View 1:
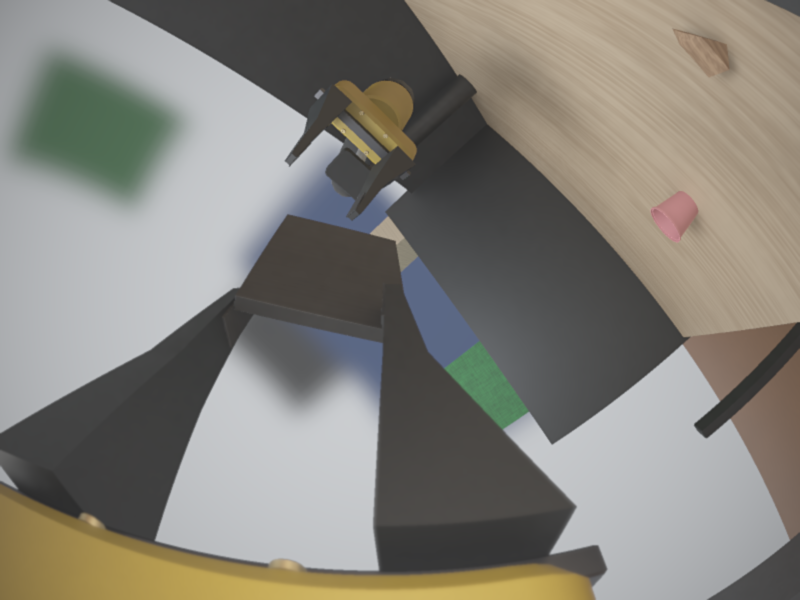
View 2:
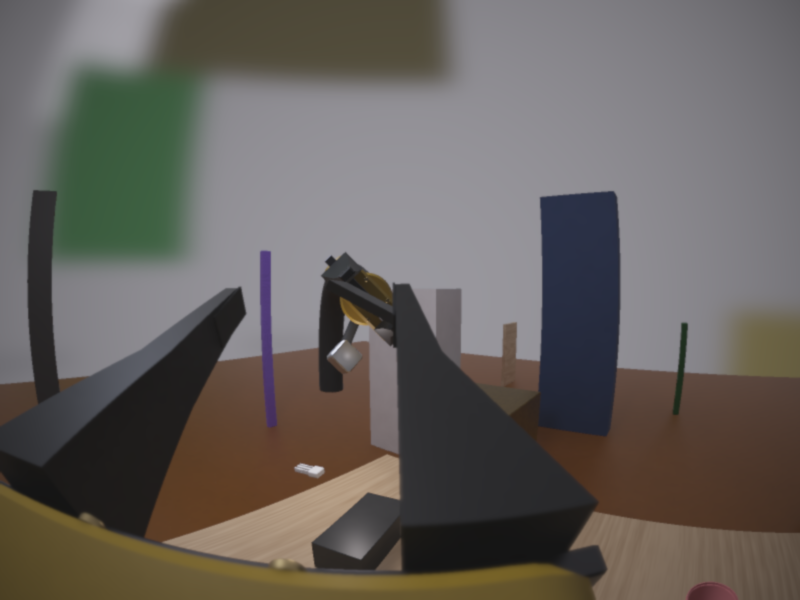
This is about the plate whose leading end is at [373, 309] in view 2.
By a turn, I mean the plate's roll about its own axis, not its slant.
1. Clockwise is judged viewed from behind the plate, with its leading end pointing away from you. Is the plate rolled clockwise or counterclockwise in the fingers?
clockwise

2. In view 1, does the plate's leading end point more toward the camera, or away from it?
away
